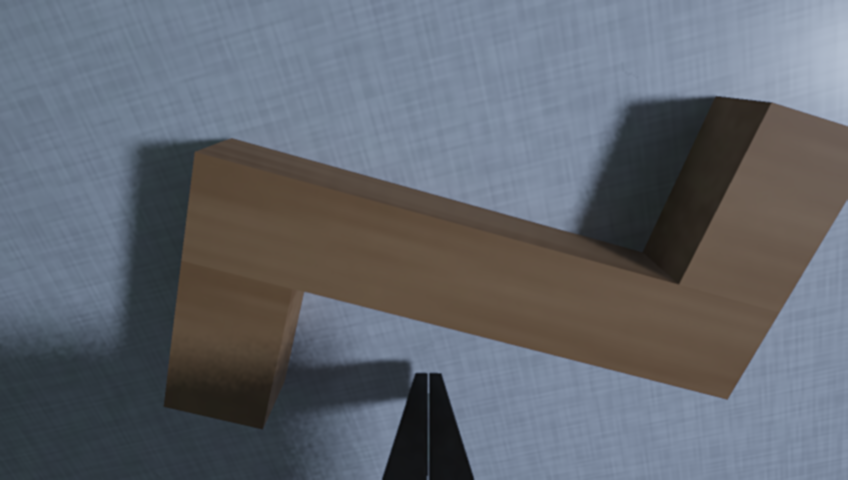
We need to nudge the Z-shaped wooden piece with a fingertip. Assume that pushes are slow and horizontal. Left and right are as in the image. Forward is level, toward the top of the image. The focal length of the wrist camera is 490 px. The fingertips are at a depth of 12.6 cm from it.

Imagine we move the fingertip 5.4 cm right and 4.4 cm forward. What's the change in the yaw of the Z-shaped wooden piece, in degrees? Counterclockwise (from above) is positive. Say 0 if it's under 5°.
23
